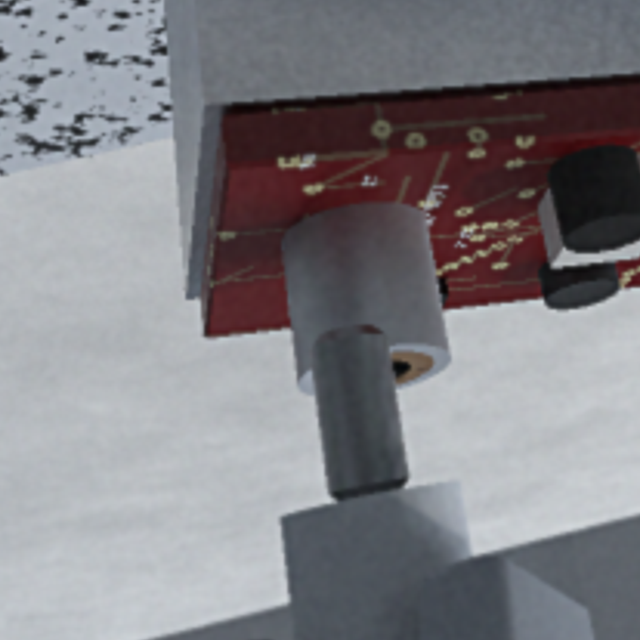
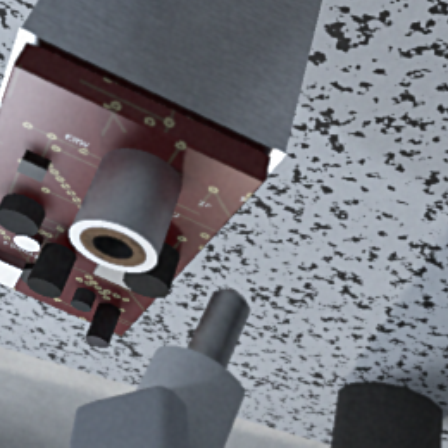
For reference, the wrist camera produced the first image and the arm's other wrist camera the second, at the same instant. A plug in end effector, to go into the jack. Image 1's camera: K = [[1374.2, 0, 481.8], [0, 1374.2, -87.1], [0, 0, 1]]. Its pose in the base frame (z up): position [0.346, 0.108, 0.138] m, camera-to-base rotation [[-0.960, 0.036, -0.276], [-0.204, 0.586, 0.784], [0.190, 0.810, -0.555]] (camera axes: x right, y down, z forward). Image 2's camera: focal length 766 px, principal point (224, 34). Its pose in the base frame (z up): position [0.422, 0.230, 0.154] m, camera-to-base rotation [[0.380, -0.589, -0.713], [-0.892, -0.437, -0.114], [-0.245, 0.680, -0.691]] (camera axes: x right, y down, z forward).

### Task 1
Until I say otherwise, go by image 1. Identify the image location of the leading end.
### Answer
(346, 331)
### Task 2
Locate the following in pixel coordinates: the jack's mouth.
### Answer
(375, 372)
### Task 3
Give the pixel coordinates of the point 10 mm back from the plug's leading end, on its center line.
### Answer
(368, 483)
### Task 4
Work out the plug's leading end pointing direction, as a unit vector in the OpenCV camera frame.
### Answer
[-0.19, -0.89, 0.42]
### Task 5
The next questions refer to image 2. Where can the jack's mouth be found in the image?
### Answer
(112, 247)
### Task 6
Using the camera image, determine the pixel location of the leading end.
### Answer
(233, 297)
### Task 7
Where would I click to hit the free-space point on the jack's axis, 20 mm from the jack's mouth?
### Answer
(54, 395)
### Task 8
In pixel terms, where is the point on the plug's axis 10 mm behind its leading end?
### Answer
(202, 367)
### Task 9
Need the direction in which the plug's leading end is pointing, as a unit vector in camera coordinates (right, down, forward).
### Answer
[0.39, -0.62, 0.68]
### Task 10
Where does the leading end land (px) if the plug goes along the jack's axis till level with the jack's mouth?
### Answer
(237, 284)
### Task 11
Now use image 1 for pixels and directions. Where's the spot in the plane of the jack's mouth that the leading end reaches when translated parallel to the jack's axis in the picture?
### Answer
(343, 303)
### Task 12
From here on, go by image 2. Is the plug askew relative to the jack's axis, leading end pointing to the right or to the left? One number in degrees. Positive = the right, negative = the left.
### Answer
9
